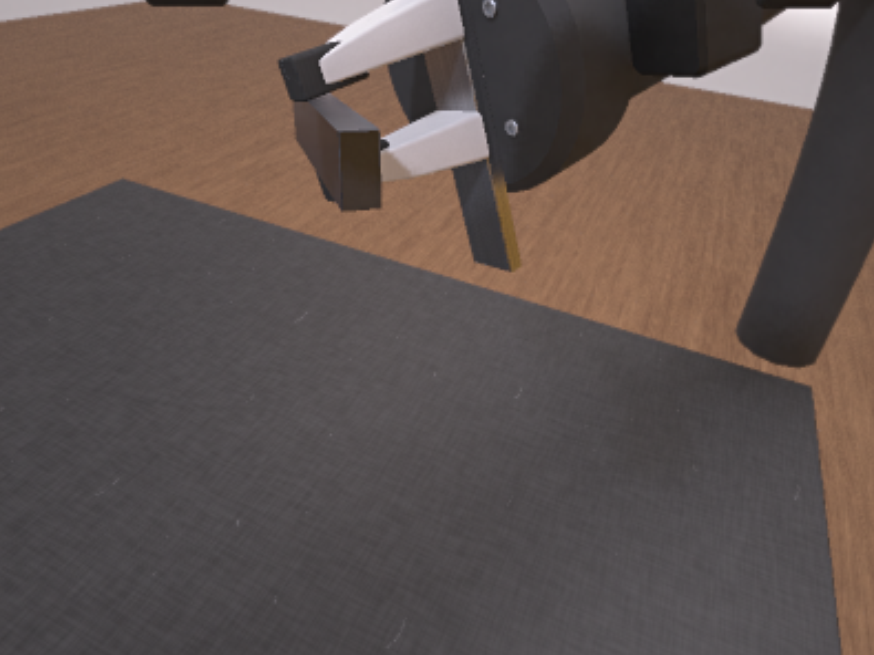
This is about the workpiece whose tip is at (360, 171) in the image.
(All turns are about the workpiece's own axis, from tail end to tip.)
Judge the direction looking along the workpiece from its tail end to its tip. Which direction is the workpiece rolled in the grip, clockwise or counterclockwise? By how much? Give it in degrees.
counterclockwise, 15.0°
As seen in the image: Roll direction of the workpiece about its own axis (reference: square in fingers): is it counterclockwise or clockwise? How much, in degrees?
clockwise, 15.0°
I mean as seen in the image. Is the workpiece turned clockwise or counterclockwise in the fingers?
clockwise
